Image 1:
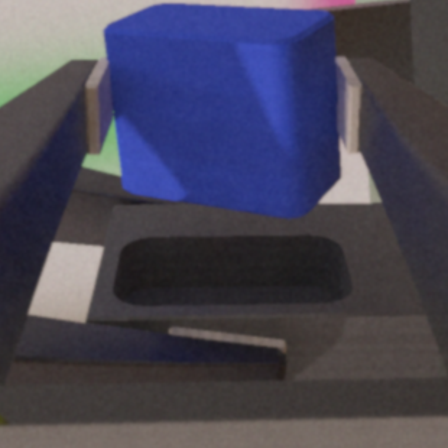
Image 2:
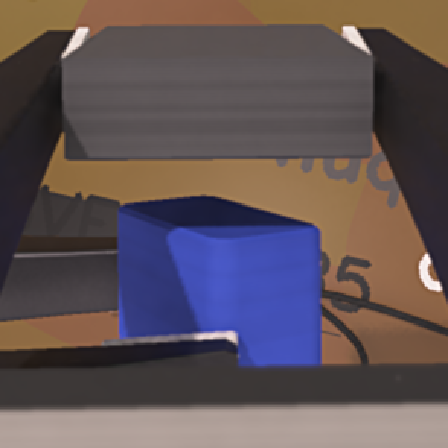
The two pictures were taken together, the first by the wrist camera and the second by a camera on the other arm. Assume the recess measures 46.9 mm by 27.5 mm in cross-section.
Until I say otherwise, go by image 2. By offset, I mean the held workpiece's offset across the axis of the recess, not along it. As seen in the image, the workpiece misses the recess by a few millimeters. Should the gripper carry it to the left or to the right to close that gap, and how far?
To the left, 5 mm
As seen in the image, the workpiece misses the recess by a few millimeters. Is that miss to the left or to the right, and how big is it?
To the right, 5 mm
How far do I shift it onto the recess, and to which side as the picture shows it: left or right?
5 mm to the left
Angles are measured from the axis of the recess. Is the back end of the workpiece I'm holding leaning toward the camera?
Yes.
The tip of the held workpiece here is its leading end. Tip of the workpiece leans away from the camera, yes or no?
Yes
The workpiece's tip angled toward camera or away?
away
